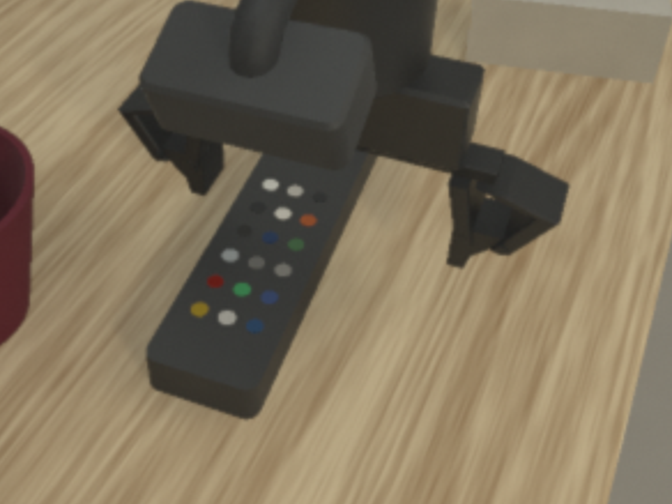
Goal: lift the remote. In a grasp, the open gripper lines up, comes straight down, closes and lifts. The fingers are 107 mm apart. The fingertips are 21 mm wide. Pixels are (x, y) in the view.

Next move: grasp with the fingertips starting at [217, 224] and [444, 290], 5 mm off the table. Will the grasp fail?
No.
